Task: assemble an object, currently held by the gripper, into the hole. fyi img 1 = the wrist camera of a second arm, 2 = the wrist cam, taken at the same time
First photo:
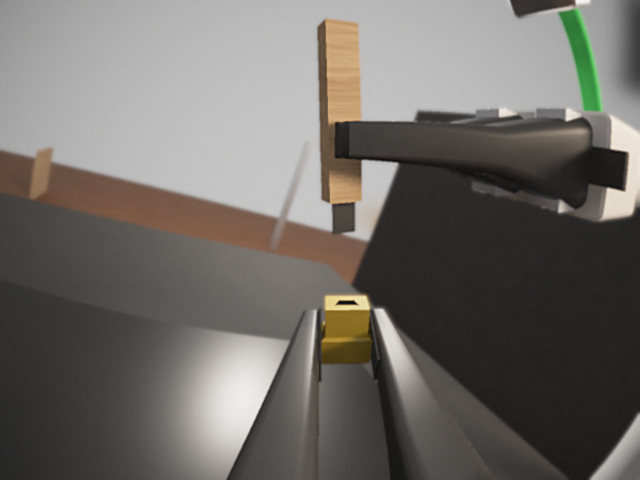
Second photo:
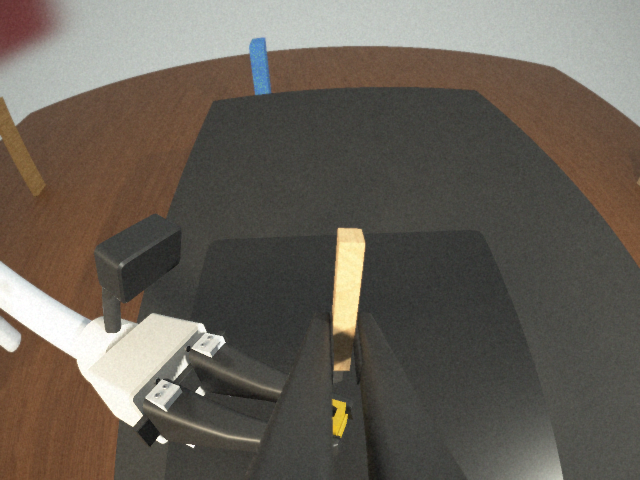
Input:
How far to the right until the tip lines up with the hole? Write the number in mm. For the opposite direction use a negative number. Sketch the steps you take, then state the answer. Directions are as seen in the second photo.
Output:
Tip at (337, 376), hole at (331, 411)
Gap along the axis ≈ 26.6 mm
Pushed straight in, it lands at (334, 408)
Its miss has a component of 2.7 px to the right
Scale that way ≈ 1.96 px/mm
Offset = 2.7 / 1.96 = 1.4 mm
Answer: -1.4

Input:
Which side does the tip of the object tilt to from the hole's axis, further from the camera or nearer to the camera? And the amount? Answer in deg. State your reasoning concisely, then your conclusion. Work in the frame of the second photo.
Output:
If it were straight, the object would be seen about 39° from end-on
It's seen about 41° from end-on
Its tail end leans 41 - 39 = 2° further from the camera, so its tip points nearer to the camera
Answer: nearer, 2 deg

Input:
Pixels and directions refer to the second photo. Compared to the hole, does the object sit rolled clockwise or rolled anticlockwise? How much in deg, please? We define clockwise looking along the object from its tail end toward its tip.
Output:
anticlockwise, 20 deg

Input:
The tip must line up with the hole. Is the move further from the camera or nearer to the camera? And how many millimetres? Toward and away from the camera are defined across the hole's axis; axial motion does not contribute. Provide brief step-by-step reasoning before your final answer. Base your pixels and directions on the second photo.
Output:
The second photo: tip at (337, 376), hole at (331, 411)
The first photo: tip at (341, 231), hole at (346, 302)
Let g be the gap along the axis, d the offset away from the second photo's camera, and s the offset to the right in the second photo
s ≈ 1.4 mm
In the second photo it looks 16.4 mm out along the axis: 0.55 g + 0.84 d - 0.01 s = 16.4
In the first photo it looks 23.8 mm out along the axis: 0.89 g - 0.16 d + 0.44 s = 23.8
Solving: g = 26.4 mm, d = 2.2 mm
Answer: nearer, 2.2 mm
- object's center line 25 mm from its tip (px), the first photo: (340, 158)
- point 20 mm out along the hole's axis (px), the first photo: (348, 251)
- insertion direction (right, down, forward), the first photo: [0.00, 0.96, 0.28]
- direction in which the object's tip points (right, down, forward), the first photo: [0.02, 0.96, 0.28]
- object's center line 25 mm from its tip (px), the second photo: (341, 337)
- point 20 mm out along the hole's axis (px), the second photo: (333, 388)
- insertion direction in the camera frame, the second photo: [-0.02, 0.89, 0.45]
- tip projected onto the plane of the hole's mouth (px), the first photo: (340, 301)

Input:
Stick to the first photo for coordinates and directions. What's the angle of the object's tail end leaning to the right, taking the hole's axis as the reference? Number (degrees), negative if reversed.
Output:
-1

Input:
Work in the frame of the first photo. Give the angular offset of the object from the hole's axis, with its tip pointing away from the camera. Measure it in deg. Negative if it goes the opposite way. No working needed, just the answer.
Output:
0
